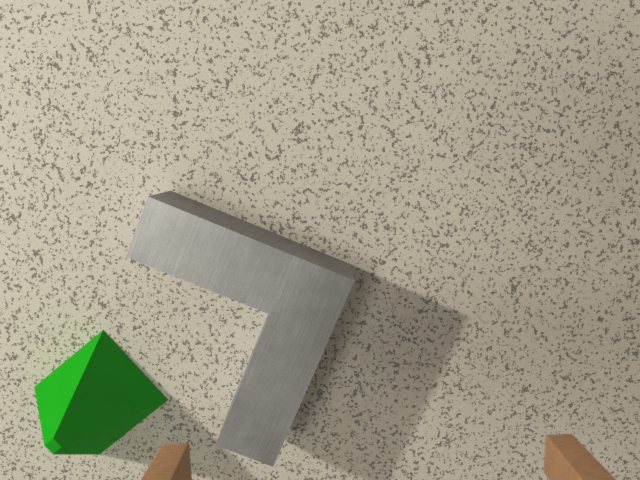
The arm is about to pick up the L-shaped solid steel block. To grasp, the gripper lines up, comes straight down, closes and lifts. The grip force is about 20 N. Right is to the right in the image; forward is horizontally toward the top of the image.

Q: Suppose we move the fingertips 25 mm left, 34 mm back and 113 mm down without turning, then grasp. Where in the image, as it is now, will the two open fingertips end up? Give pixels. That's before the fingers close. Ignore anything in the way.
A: (201, 391) and (394, 386)

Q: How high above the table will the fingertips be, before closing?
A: 19 mm

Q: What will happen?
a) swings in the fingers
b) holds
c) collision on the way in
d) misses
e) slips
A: a

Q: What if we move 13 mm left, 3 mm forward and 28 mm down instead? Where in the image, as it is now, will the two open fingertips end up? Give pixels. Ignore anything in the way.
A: (172, 403) and (469, 396)

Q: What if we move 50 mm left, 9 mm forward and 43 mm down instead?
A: (80, 367) and (353, 360)
